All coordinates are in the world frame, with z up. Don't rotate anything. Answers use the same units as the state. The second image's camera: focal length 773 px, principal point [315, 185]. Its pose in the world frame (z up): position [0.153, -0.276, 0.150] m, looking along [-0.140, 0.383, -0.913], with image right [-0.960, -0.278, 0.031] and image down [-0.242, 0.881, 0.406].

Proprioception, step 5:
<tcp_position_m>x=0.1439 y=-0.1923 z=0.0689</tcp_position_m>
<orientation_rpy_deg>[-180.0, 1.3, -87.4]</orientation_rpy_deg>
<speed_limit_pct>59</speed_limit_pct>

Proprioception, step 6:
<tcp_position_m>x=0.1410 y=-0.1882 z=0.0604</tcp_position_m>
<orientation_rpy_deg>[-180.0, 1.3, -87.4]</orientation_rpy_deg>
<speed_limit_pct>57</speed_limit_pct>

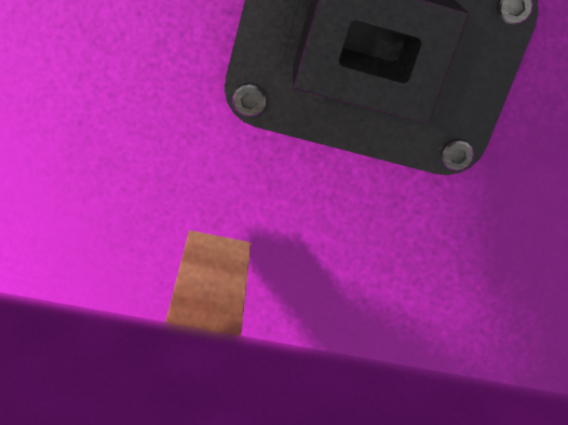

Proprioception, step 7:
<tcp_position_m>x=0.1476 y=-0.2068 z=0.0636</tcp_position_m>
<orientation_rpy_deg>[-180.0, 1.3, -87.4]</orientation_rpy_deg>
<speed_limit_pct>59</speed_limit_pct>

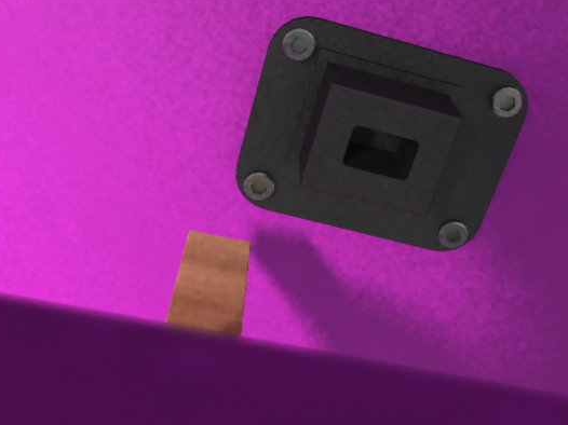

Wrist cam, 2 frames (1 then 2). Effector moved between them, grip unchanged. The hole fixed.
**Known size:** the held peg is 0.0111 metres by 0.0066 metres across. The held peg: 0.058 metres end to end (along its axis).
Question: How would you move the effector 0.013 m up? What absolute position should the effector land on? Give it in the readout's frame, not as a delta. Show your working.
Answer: Now at x=0.1476 y=-0.2068 z=0.0636
Move by x=0.0000 y=0.0000 z=0.0130
x: 0.1476 + 0.0000 = 0.1476
y: -0.2068 + 0.0000 = -0.2068
z: 0.0636 + 0.0130 = 0.0766
Final answer: x=0.1476 y=-0.2068 z=0.0766

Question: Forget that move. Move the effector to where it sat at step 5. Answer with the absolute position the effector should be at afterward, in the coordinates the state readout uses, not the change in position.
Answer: x=0.1439 y=-0.1923 z=0.0689
